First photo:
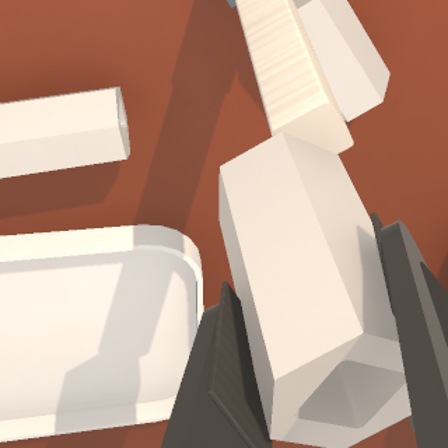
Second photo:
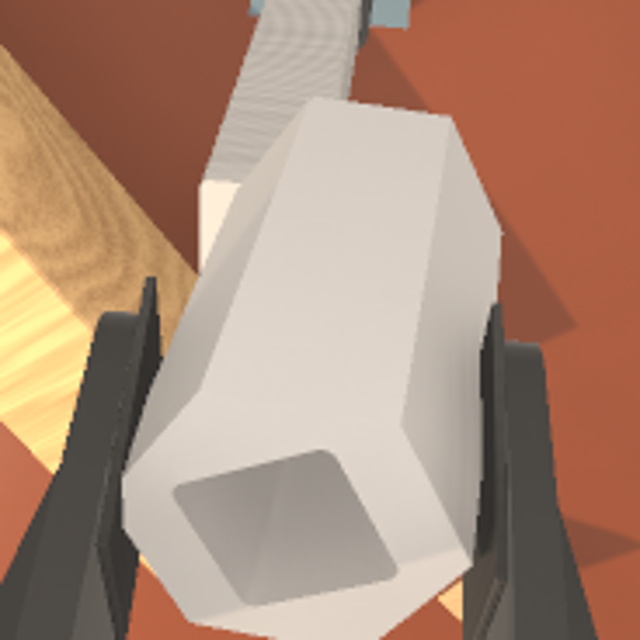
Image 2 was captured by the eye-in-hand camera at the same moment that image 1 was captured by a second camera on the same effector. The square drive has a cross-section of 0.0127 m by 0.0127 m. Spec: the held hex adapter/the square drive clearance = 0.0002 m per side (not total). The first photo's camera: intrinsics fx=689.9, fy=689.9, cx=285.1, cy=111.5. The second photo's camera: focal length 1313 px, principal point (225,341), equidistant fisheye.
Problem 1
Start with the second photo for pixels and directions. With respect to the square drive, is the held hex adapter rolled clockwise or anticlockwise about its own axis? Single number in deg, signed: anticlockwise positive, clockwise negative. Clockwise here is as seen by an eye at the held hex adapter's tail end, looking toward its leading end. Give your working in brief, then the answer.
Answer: Across its leading end, its midline runs from (265,242) to (477,174)
Matched to the square drive, that would run from (254,194) to (484,224)
So it's rolled about 28° anticlockwise
So: 28
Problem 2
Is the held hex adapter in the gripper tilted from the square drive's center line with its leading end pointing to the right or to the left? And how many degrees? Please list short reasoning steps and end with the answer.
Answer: Leading end at (368,209)
30 mm back along its center line: (324,386)
If it were straight, that would be at (346,389)
The difference has a component of 22.4 px to the left
At about 12.06 px/mm, that's 22.4 / 12.06 = 1.9 mm
Its tail end leans asin(1.9 / 30) = 4° that way, so its leading end points to the right
So: right, 4 degrees
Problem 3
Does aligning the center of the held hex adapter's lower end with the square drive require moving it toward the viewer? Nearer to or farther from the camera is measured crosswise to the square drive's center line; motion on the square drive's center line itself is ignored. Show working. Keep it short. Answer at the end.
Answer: The second photo: leading end at (368,209), square drive at (259,237)
The first photo: leading end at (277,186), square drive at (313,138)
Let g be the gap along the axis, d the offset away from the second photo's camera, and s the offset to the right in the second photo
s ≈ 10.6 mm
In the second photo it looks -5.5 mm out along the axis: 0.53 g + 0.84 d - 0.06 s = -5.5
In the first photo it looks 6.7 mm out along the axis: 0.64 g - 0.77 d + 0.07 s = 6.7
Solving: g = 1.3 mm, d = -6.6 mm
So: no
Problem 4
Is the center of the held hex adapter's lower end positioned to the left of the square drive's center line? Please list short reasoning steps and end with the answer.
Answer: Leading end at (368,209), square drive at (259,237)
Gap along the axis ≈ 1.3 mm
Pushed straight on, it lands at (369,202)
Its miss has a component of 101.8 px to the right
Scale that way ≈ 9.65 px/mm
Offset = 101.8 / 9.65 = 10.5 mm
So: no
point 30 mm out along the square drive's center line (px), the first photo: (352,251)
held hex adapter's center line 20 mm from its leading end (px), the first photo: (303,258)
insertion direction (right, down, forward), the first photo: [-0.18, -0.57, 0.80]
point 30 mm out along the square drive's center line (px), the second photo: (214,416)
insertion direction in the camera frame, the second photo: [0.15, -0.58, 0.80]
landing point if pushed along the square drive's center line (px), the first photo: (276,182)
